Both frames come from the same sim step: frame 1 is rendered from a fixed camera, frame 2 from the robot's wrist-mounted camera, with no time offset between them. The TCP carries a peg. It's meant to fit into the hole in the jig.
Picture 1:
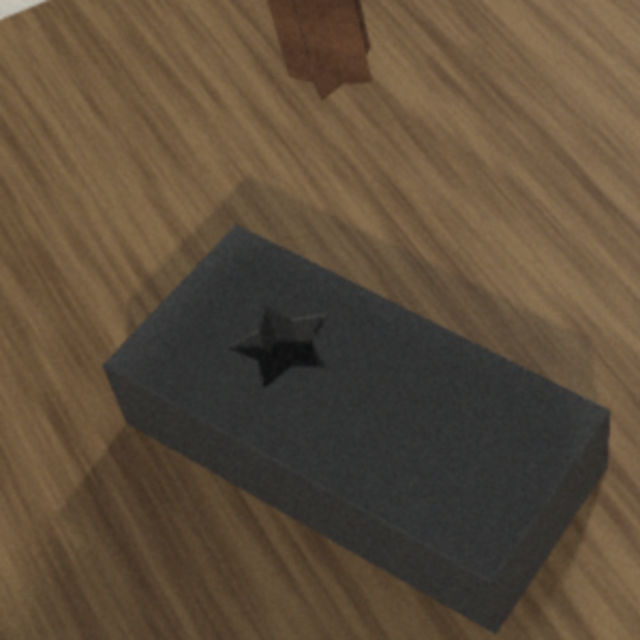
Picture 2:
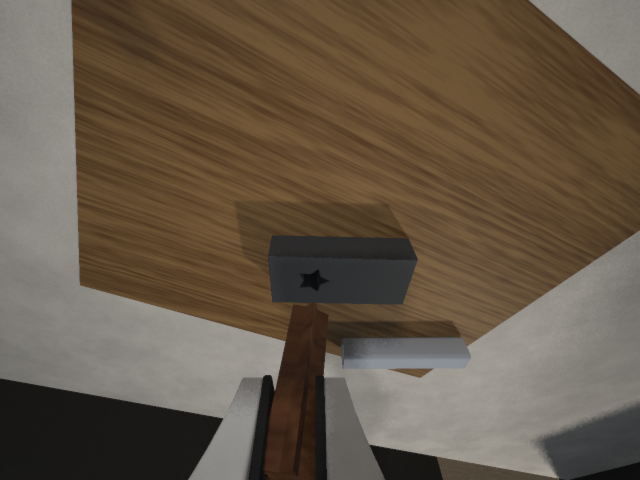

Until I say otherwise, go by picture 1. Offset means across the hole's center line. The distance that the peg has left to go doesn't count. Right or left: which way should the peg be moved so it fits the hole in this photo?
left
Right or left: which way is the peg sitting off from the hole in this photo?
right
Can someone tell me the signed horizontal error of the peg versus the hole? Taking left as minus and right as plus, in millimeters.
+15.3 mm
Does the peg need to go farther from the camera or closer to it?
Closer to the camera, by 17.4 mm.
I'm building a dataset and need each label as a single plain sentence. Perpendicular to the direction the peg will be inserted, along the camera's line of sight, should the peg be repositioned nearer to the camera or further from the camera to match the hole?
It should be repositioned nearer to the camera.
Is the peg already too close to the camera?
No
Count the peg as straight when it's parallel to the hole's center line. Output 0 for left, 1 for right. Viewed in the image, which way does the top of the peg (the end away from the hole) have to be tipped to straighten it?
1
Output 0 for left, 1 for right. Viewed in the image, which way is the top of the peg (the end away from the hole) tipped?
0
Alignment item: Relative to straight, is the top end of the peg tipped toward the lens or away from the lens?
The top end is tipped 5° away from the lens.
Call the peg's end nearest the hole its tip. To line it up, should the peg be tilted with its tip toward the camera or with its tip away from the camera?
Tilt it 5° with its tip away from the camera.
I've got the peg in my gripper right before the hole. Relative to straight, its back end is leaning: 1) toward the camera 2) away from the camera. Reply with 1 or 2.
2
